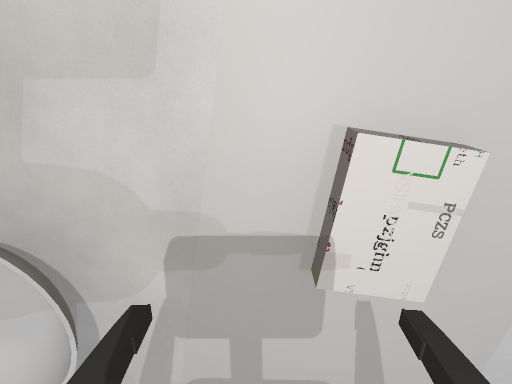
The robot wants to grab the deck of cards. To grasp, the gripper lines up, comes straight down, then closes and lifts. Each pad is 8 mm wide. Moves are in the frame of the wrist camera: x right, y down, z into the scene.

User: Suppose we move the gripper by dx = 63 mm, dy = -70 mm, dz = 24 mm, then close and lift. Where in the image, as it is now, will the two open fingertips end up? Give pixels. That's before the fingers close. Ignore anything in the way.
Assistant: (300, 145) and (507, 147)

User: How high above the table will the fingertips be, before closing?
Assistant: 5 mm

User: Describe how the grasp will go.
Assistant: It's held firmly, and lifts cleanly.

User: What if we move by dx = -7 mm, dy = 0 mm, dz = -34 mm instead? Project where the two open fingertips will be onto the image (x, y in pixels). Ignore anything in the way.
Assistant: (85, 359) and (434, 367)

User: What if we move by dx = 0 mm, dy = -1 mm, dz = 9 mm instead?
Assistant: (159, 298) and (389, 303)

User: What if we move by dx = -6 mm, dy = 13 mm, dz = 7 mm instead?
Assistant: (143, 334) and (377, 339)

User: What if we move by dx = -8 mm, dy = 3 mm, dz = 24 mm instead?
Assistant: (152, 298) and (357, 301)

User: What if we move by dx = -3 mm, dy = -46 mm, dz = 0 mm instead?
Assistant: (145, 196) and (393, 199)
